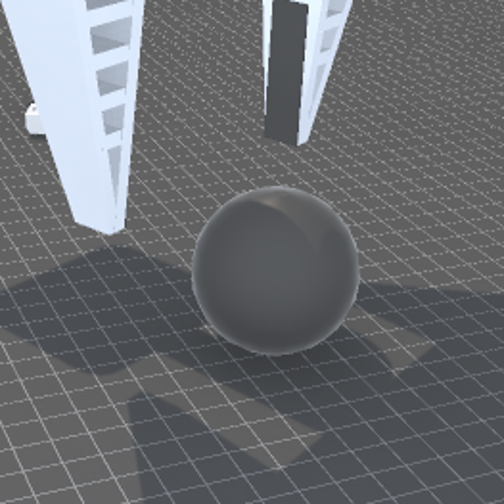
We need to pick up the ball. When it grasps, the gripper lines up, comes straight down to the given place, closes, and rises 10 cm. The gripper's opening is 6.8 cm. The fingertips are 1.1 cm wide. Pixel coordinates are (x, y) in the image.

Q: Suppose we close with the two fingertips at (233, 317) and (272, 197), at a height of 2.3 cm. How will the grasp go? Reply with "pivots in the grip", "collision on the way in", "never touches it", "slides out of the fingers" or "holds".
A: holds
